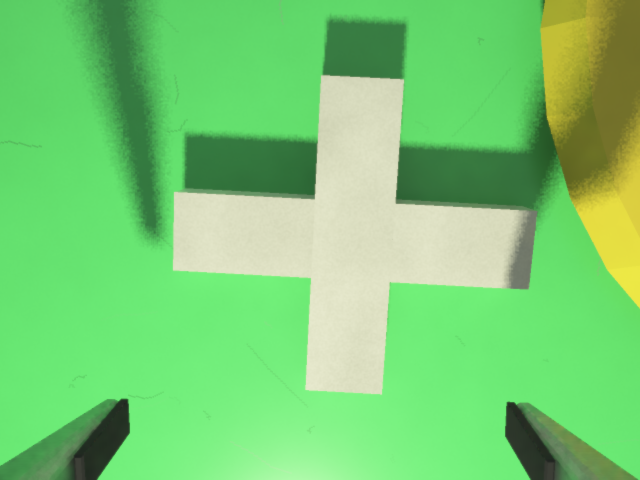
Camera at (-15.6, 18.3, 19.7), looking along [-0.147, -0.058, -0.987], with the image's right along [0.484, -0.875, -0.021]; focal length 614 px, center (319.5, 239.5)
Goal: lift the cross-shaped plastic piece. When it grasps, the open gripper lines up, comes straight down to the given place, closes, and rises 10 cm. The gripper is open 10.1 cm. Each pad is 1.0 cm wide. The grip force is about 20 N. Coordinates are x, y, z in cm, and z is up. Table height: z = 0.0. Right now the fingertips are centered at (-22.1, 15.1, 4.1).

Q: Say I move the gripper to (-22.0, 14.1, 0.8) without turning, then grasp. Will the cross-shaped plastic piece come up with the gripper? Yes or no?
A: Yes
